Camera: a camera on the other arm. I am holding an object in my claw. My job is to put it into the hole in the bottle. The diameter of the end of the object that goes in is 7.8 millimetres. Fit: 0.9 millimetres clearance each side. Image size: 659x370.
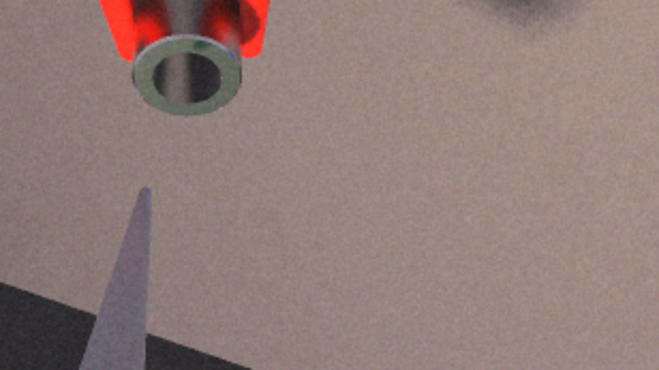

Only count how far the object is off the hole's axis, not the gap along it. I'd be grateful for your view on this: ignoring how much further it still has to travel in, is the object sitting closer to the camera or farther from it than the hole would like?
closer
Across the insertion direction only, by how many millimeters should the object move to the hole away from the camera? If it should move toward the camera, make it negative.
+1.4 mm
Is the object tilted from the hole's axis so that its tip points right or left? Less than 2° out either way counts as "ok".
Right
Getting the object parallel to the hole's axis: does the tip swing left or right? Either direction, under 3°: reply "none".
Left
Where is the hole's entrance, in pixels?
(187, 78)
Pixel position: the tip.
(146, 191)
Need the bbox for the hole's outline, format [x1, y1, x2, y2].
[152, 52, 221, 103]
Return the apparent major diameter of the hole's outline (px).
70
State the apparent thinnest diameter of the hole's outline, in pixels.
51
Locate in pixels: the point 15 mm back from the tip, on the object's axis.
(127, 290)
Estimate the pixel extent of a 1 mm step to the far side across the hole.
5.3
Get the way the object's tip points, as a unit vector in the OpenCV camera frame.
[0.03, -0.70, 0.71]
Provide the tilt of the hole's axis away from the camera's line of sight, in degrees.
42
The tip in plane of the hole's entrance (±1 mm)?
No
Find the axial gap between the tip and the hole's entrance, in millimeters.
22.5
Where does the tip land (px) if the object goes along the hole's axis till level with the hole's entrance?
(152, 69)
